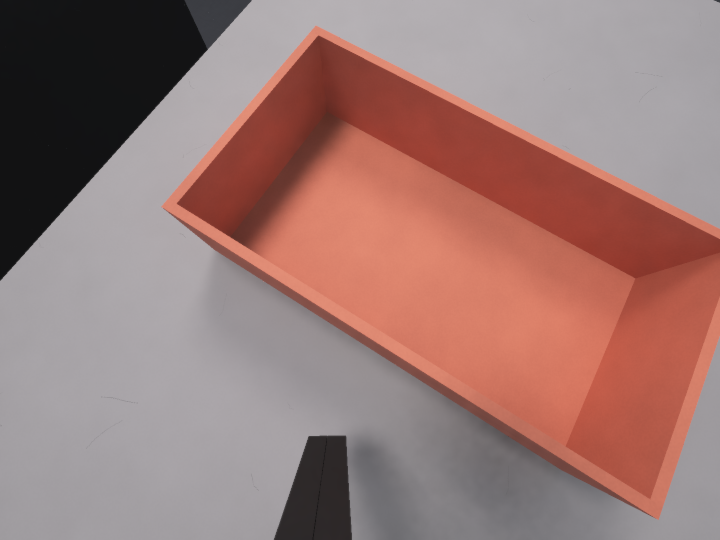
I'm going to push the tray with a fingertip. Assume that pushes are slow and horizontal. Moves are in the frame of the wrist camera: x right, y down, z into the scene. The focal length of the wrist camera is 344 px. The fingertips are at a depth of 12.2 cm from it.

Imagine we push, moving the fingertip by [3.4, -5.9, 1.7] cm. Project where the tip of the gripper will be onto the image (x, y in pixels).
[417, 280]

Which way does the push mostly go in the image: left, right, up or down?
up

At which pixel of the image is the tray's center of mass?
[434, 252]

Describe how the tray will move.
It slides along with almost no turn.
